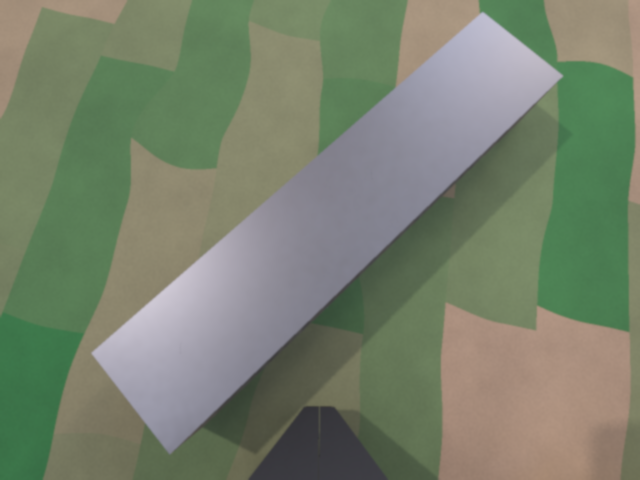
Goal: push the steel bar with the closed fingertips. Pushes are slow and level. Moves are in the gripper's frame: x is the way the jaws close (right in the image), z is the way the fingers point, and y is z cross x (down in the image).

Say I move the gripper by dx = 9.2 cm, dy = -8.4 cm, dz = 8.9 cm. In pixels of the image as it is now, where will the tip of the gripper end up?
[559, 76]

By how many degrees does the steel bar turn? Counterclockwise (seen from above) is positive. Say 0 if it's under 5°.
0
